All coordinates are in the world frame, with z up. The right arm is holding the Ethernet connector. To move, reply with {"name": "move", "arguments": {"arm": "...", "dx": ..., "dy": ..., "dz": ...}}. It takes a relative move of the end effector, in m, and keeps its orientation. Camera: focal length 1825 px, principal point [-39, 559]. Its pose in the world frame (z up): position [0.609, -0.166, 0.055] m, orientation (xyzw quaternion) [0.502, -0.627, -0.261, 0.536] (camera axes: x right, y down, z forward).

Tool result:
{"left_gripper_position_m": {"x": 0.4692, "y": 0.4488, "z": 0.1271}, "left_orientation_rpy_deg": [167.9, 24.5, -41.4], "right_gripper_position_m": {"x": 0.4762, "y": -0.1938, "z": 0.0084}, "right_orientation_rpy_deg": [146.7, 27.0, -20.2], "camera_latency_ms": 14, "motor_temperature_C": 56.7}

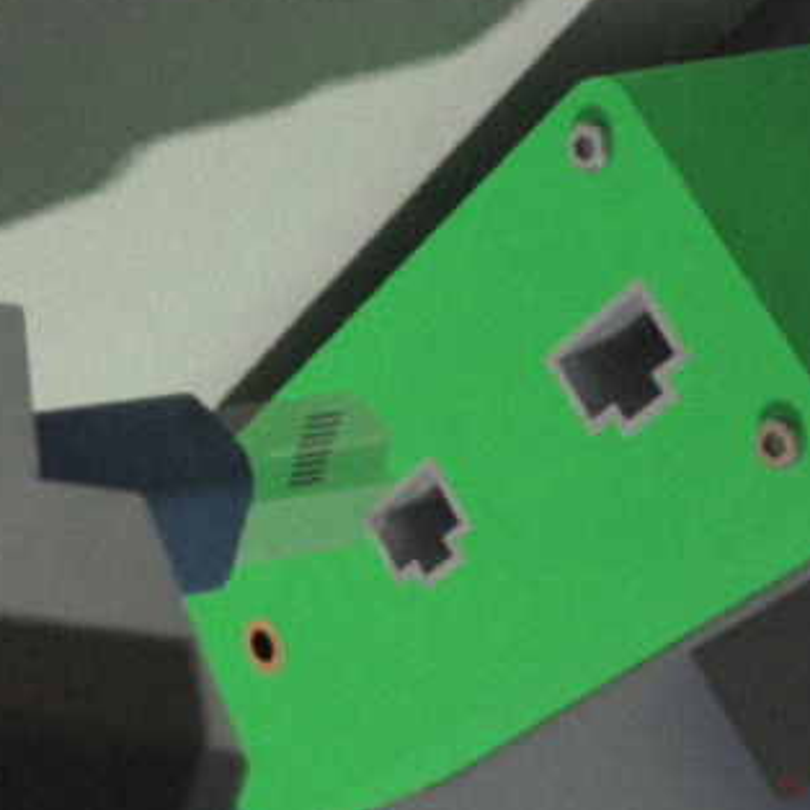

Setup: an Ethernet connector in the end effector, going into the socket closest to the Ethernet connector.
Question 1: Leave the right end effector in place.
{"name": "move", "arguments": {"arm": "right", "dx": 0.0000, "dy": 0.0000, "dz": 0.0000}}
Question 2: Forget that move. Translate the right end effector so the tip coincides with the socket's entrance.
{"name": "move", "arguments": {"arm": "right", "dx": -0.0082, "dy": -0.0321, "dz": -0.0027}}
